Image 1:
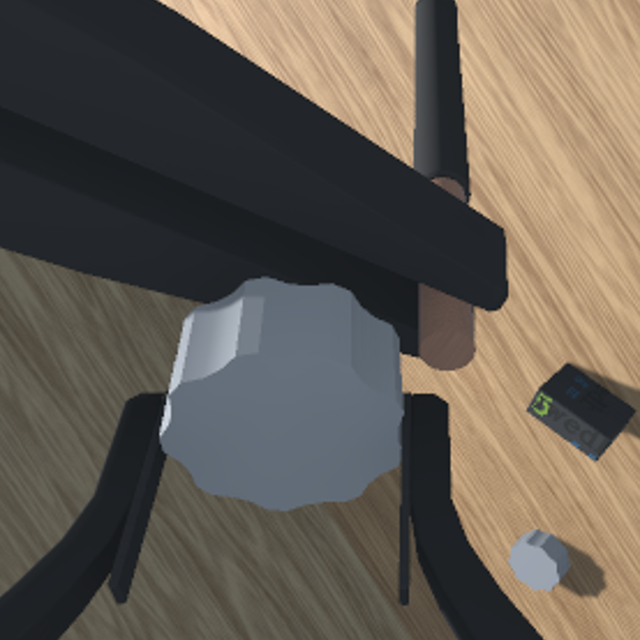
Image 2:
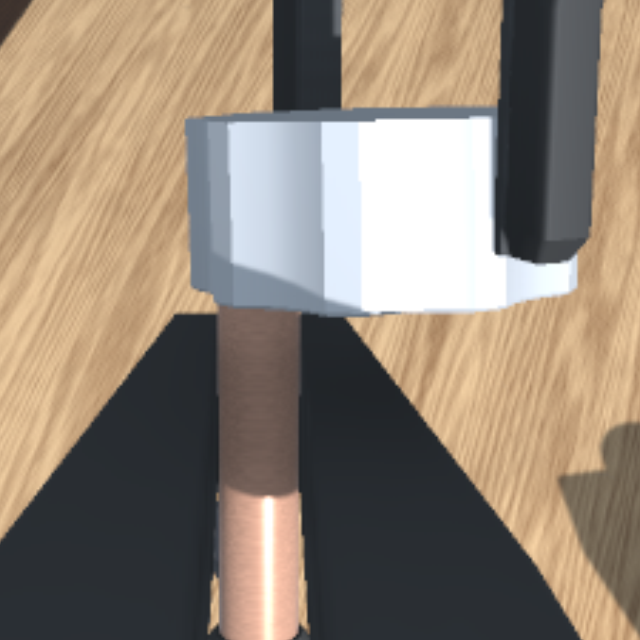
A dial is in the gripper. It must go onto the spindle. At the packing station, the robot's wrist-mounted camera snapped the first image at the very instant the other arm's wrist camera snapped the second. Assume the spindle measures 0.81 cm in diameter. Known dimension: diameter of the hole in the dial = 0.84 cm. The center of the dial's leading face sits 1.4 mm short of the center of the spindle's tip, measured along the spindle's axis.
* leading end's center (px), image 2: (383, 284)
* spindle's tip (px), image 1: (447, 351)

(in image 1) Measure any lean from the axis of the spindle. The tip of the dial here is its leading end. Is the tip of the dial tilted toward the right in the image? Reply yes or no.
no
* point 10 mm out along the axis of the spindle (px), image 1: (449, 402)
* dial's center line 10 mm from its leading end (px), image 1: (287, 414)
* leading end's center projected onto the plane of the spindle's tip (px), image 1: (291, 355)
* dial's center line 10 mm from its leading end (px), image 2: (381, 166)
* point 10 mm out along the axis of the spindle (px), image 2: (258, 156)
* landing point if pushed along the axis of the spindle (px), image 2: (382, 301)

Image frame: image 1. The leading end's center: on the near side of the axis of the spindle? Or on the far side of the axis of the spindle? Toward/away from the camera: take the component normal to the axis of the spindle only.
far side

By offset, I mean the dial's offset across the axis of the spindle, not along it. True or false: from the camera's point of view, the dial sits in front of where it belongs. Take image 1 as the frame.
False
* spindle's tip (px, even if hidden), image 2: (258, 257)
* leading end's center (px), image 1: (290, 362)

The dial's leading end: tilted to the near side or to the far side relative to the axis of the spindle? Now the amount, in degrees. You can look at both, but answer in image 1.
0°
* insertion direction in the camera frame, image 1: [0.00, -0.71, 0.71]

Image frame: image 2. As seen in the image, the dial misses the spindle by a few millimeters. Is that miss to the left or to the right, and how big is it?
To the right, 11.3 mm

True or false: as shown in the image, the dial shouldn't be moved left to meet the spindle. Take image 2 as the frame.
False
